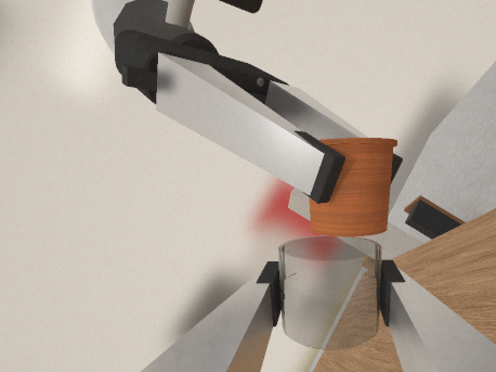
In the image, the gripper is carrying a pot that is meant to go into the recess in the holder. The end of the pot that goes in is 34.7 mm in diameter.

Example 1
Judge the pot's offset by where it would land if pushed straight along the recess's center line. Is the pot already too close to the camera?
No

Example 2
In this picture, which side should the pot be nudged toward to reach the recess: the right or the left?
It should be nudged toward the left.

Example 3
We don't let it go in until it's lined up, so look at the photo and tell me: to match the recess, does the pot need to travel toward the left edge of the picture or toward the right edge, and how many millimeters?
Toward the left edge, 8 mm
